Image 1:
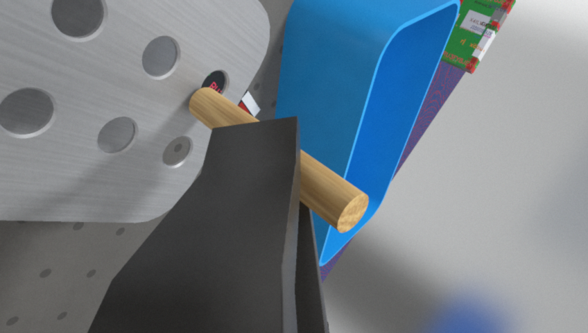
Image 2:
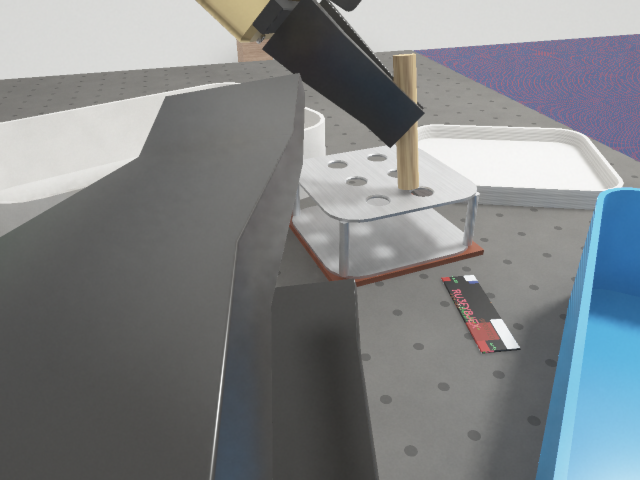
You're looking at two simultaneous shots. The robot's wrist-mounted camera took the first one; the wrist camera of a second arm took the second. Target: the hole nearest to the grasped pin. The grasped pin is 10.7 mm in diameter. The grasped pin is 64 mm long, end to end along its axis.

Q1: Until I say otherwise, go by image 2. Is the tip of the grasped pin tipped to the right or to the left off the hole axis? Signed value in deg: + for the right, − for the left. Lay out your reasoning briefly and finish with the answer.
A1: Tip at (408, 186)
50 mm back along its center line: (405, 85)
If it were straight, that would be at (415, 88)
The difference has a component of 11.0 px to the left
At about 2.16 px/mm, that's 11.0 / 2.16 = 5.1 mm
Its back end leans asin(5.1 / 50) = 6° that way, so its tip points to the right
So: 6

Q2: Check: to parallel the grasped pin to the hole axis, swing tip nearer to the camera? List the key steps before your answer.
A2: If it were straight, the grasped pin would be seen about 65° from end-on
It's seen about 73° from end-on
Its back end leans 73 - 65 = 8° further from the camera, so its tip points nearer to the camera
So: no

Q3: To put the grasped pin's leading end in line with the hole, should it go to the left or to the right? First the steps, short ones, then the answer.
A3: Tip at (408, 186), hole at (421, 191)
Gap along the axis ≈ 2.1 mm
Pushed straight in, it lands at (408, 190)
Its miss has a component of 13.8 px to the left
Scale that way ≈ 1.98 px/mm
Offset = 13.8 / 1.98 = 7.0 mm
So: right

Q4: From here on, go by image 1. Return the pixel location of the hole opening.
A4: (215, 87)

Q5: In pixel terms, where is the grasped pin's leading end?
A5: (203, 103)

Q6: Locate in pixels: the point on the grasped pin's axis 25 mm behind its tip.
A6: (251, 137)

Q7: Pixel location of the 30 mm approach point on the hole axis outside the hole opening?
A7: (282, 130)

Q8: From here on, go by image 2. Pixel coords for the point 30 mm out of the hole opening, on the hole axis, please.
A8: (426, 134)

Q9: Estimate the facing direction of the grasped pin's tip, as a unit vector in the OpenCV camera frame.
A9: [0.09, 0.92, 0.37]

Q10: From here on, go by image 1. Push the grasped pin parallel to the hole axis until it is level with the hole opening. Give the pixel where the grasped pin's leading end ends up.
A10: (199, 100)

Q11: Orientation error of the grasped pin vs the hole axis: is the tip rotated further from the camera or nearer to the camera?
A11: further

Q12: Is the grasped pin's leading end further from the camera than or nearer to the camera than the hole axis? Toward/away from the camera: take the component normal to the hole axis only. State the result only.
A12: nearer

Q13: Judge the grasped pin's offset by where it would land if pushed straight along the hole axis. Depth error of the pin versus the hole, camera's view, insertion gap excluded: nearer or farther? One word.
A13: nearer
